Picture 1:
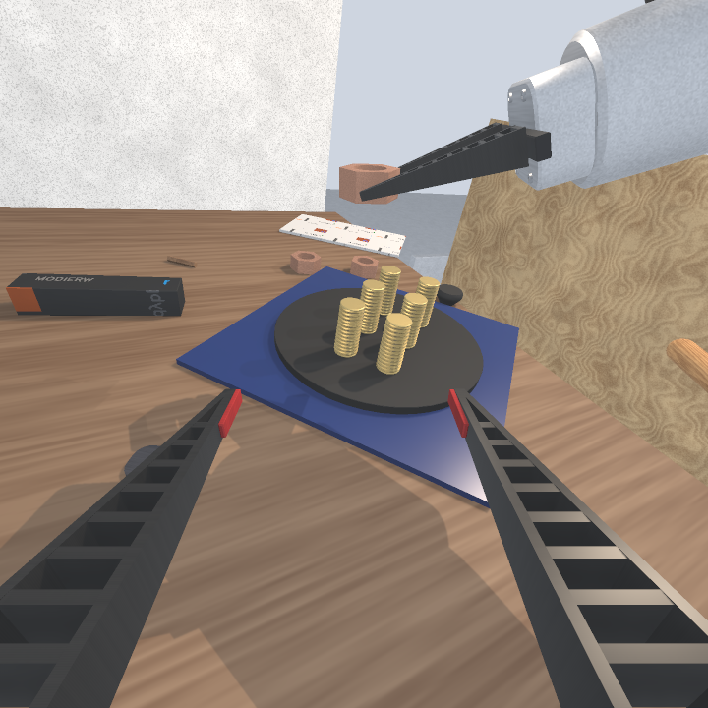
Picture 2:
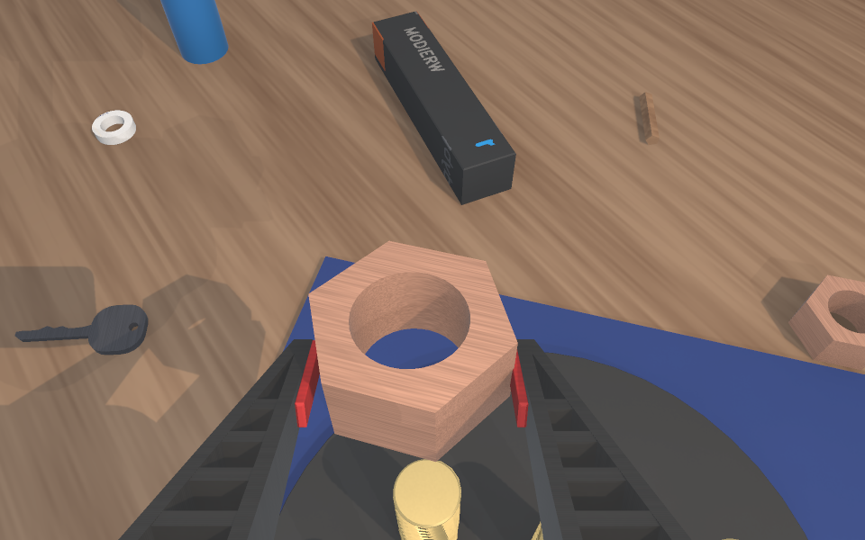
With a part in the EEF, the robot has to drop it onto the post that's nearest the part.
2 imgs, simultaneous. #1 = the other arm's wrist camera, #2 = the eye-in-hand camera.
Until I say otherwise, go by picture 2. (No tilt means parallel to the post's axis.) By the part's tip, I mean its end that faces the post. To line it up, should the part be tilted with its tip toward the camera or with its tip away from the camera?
Tilt it 6° with its tip away from the camera.
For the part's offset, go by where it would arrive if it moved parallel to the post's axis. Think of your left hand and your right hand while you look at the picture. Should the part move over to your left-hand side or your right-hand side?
It should move over to the right-hand side.
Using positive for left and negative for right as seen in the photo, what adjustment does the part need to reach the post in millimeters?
-2 mm
